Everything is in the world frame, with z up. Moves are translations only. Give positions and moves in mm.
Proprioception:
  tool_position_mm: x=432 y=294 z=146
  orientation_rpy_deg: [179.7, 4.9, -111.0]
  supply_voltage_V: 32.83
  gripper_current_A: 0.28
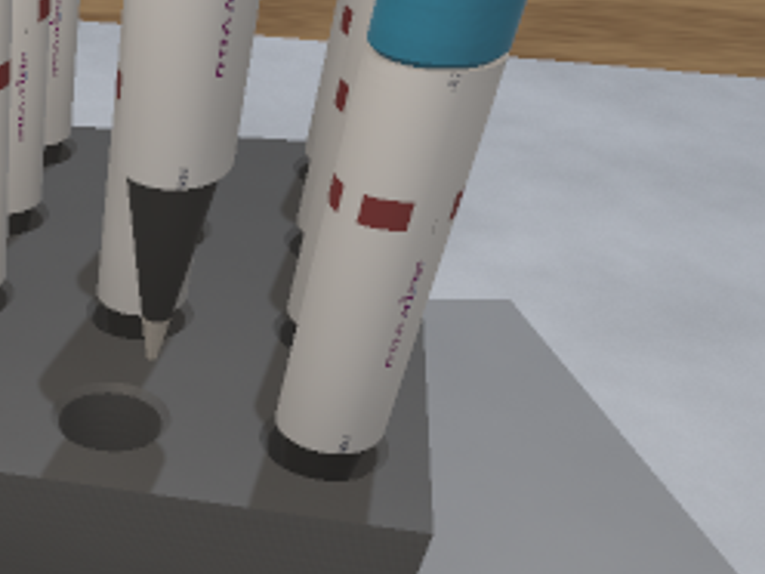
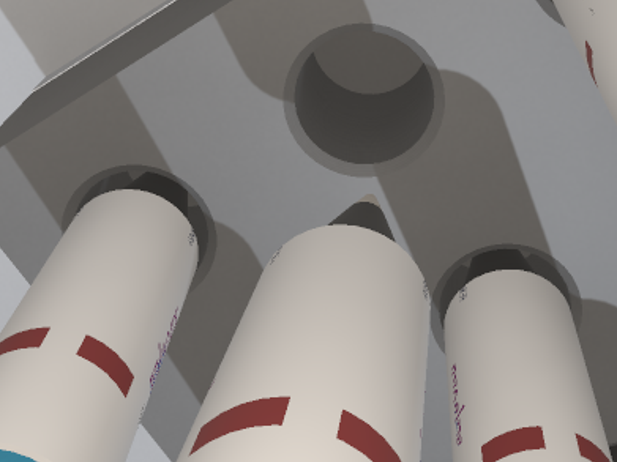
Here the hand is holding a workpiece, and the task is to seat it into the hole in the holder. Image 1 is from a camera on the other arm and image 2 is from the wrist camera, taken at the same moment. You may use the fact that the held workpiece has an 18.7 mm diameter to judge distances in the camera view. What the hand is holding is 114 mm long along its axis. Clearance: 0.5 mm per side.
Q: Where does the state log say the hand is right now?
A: x=432 y=294 z=146

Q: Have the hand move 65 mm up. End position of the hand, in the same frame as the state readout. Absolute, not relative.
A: x=432 y=294 z=211
